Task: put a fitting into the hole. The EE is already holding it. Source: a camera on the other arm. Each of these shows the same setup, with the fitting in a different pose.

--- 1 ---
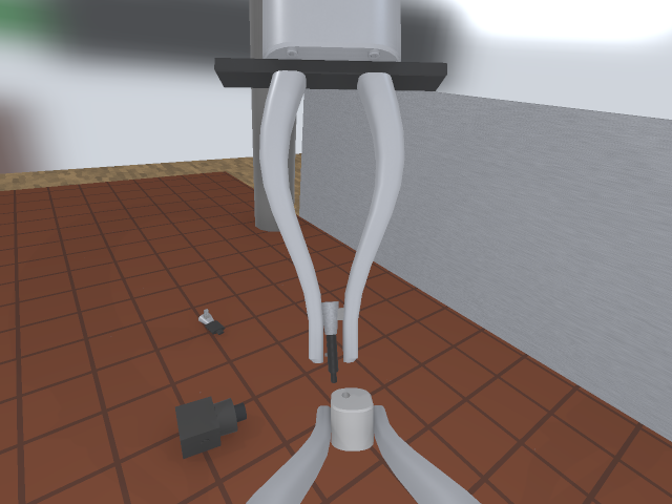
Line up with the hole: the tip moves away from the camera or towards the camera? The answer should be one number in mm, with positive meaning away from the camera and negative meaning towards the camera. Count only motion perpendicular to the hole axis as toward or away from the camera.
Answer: 1.7
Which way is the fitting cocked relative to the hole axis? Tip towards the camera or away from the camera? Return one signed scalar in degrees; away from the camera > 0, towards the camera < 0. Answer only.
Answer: -6
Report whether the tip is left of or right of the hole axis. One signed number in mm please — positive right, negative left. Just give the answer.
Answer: -5.2
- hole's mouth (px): [345, 395]
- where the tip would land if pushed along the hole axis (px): [334, 396]
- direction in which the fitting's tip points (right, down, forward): [0.06, 0.99, -0.12]

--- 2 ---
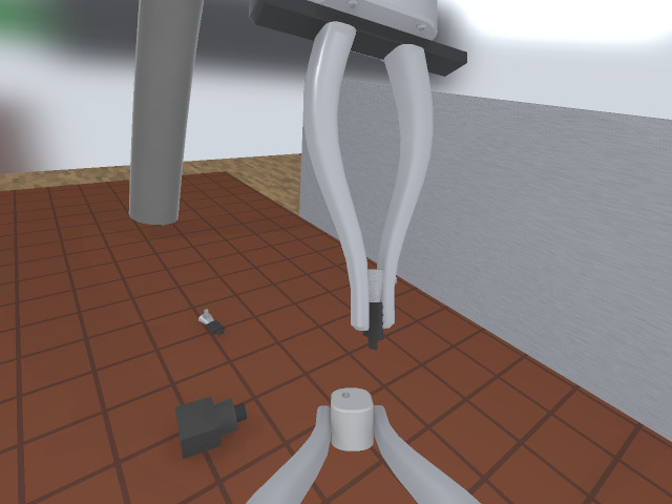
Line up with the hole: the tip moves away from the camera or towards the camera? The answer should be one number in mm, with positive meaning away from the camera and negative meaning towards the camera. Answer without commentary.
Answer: 0.8
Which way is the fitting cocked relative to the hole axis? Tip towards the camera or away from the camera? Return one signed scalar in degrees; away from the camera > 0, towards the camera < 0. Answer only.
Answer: 0
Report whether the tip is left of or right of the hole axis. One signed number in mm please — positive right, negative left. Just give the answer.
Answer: 11.9
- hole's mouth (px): [345, 395]
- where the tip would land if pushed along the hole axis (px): [373, 396]
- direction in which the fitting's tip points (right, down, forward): [0.01, 1.00, -0.01]

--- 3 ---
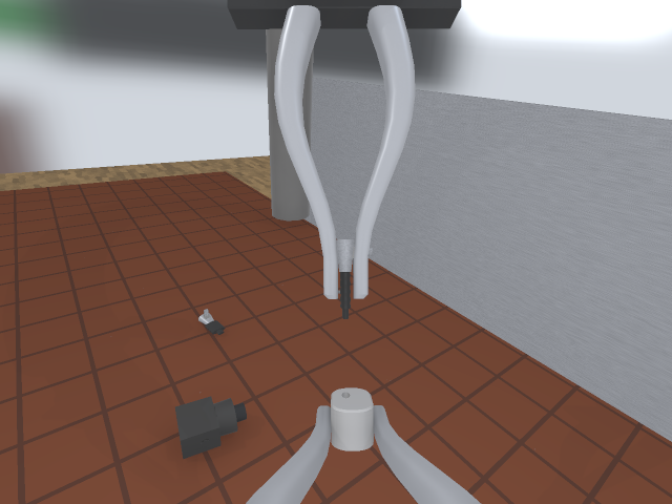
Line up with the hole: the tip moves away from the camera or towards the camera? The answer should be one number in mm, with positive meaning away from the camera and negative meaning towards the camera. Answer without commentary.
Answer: 0.0
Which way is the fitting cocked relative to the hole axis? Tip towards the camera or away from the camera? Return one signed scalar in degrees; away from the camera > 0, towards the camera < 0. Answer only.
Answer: 0
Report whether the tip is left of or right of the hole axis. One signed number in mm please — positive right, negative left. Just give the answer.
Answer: 0.0
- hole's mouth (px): [345, 395]
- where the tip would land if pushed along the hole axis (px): [345, 395]
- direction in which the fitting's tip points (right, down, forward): [0.01, 1.00, -0.01]

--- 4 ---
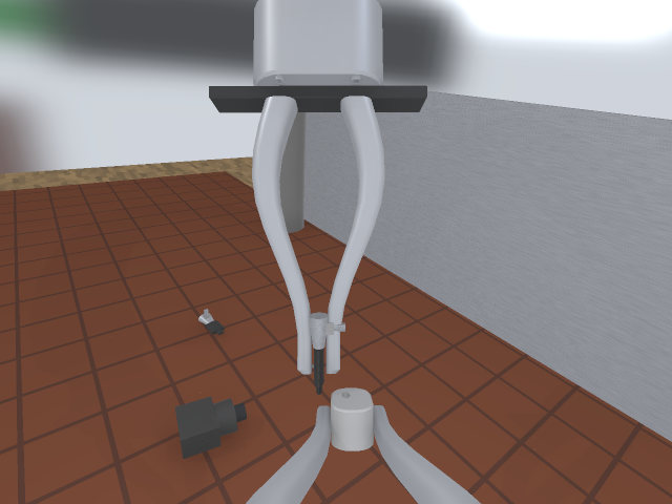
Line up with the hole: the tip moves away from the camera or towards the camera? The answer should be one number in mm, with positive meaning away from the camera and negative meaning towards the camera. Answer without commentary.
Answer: -3.5
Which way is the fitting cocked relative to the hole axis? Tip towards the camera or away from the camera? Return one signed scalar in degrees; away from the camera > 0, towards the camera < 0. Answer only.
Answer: 3
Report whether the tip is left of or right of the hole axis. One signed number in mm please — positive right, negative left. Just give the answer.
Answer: -12.0
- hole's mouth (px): [345, 395]
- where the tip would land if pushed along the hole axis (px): [319, 392]
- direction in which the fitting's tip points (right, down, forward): [0.00, 1.00, 0.04]

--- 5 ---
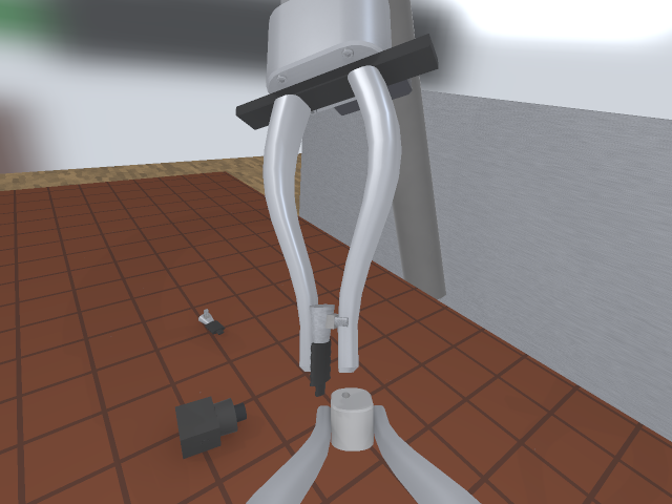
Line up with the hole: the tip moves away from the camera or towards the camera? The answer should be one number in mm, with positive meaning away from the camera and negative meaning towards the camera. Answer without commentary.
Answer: 18.6
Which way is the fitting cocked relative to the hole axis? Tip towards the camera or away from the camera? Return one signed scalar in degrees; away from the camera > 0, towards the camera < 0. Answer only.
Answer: -2
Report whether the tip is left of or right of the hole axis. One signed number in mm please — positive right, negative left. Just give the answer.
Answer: -10.7
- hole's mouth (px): [345, 395]
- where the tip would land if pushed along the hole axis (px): [320, 413]
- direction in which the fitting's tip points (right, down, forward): [-0.02, 1.00, -0.04]

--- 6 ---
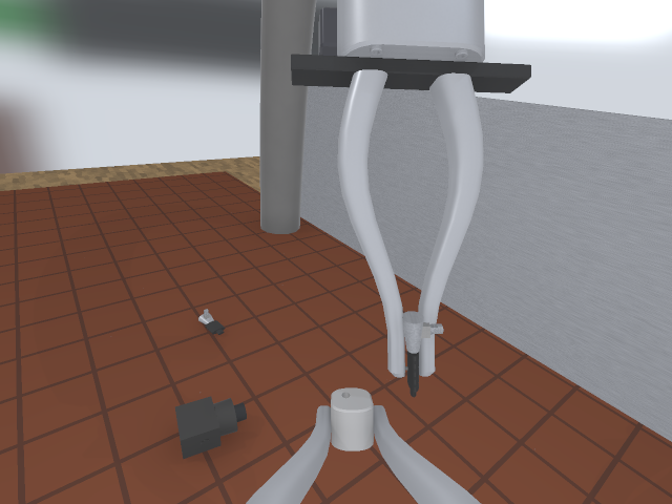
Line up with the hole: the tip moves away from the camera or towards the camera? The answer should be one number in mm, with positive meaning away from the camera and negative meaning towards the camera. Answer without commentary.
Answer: 1.3
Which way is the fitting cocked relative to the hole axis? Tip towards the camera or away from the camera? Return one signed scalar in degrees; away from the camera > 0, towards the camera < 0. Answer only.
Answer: 12
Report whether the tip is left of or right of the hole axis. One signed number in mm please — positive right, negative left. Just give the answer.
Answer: 29.2
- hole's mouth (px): [345, 395]
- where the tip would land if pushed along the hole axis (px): [413, 398]
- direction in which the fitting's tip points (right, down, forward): [0.04, 0.98, 0.20]

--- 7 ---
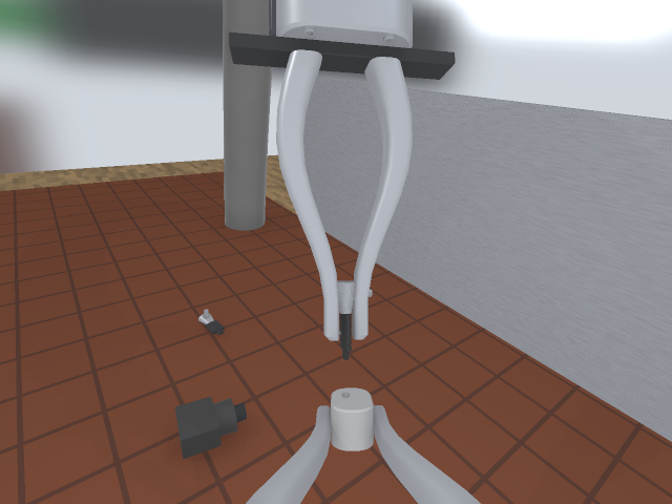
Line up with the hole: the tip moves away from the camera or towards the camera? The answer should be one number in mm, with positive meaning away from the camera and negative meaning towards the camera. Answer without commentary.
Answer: -3.3
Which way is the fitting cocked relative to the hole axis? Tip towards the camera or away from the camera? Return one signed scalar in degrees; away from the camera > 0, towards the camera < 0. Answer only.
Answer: 0
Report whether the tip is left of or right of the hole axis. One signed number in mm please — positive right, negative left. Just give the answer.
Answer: 0.0
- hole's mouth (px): [345, 395]
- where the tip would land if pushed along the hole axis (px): [345, 392]
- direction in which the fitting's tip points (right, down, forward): [0.01, 1.00, -0.01]
